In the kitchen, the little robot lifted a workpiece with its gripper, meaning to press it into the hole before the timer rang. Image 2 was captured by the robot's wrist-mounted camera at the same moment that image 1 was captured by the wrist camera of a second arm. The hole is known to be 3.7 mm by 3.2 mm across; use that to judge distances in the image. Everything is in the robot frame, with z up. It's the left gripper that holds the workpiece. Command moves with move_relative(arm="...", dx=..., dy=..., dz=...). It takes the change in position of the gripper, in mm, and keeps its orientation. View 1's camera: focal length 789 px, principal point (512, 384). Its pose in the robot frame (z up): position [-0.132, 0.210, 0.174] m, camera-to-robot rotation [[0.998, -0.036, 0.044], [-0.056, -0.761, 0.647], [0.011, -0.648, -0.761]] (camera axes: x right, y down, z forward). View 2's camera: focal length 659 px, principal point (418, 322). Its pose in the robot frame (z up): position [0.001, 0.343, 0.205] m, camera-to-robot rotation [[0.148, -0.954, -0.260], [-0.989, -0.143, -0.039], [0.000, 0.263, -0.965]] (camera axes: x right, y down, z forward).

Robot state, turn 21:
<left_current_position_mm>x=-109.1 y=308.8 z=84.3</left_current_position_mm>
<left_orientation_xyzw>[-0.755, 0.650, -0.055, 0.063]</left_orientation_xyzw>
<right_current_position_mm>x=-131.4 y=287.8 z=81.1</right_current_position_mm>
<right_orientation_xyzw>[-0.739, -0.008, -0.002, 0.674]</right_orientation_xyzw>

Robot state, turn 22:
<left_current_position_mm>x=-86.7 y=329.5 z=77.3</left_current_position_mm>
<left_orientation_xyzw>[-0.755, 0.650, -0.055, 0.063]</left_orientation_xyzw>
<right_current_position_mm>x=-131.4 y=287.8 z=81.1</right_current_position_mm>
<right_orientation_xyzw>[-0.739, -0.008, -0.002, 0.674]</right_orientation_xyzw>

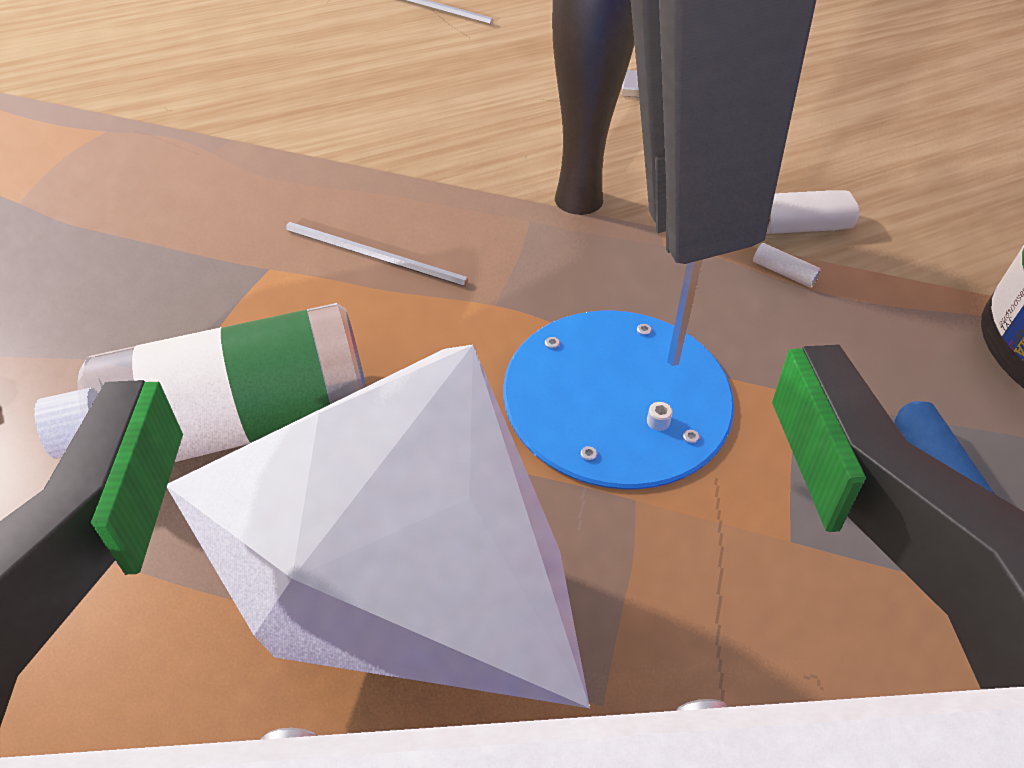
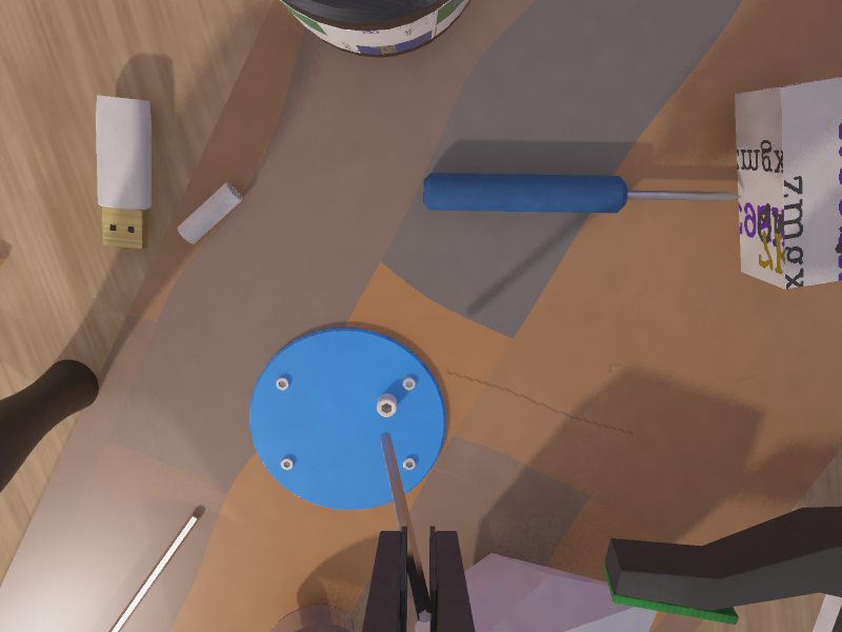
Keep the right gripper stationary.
move_relative(arm="right", dx=0.0, dy=0.0, dz=0.0)
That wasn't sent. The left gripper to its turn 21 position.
move_relative(arm="left", dx=-22.4, dy=-20.7, dz=7.0)
